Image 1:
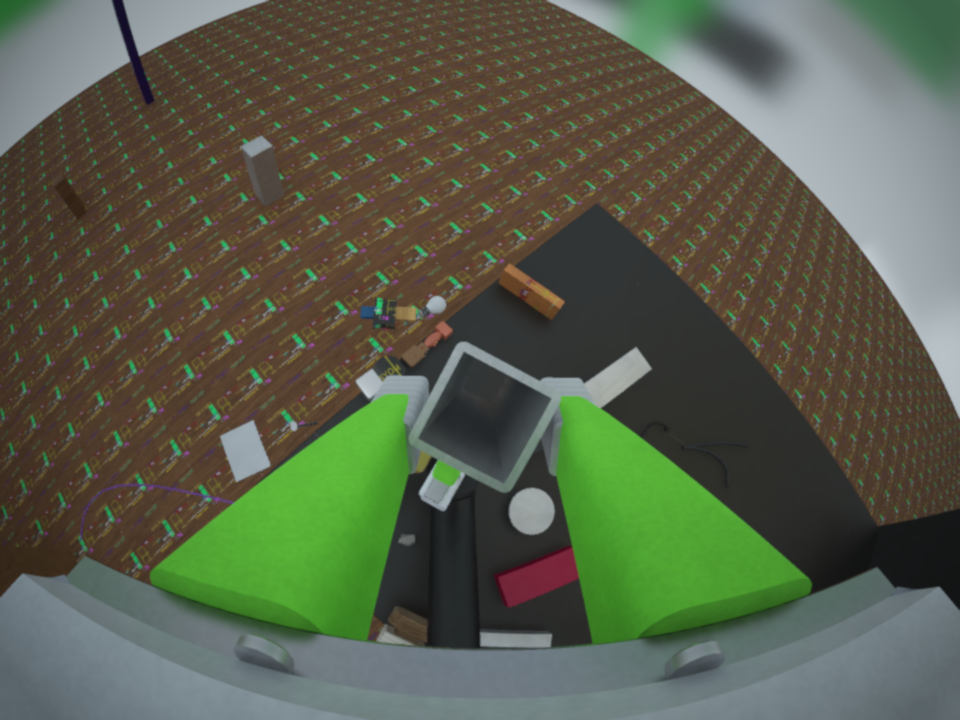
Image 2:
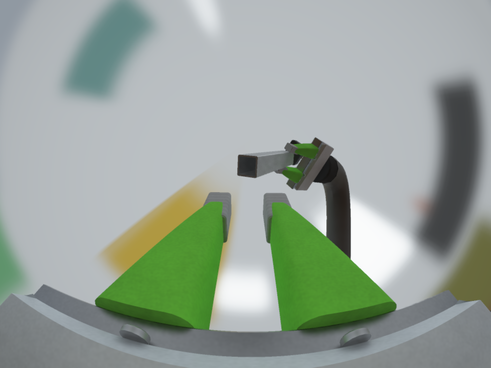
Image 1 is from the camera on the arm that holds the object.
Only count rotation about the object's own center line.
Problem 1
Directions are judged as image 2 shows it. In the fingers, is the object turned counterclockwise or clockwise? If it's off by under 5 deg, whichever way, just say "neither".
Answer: Counterclockwise
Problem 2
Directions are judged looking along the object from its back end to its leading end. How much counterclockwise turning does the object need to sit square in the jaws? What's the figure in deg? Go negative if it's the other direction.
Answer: 27.4
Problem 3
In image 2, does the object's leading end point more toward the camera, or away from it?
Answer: Toward
